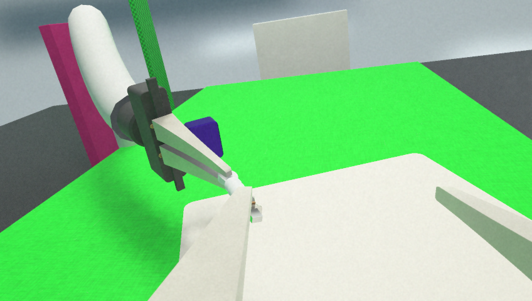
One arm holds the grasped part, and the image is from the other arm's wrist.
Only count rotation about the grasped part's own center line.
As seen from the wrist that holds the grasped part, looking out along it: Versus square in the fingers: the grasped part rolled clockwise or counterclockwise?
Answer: Counterclockwise

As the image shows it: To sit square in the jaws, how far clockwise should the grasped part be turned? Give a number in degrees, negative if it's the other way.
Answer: -14
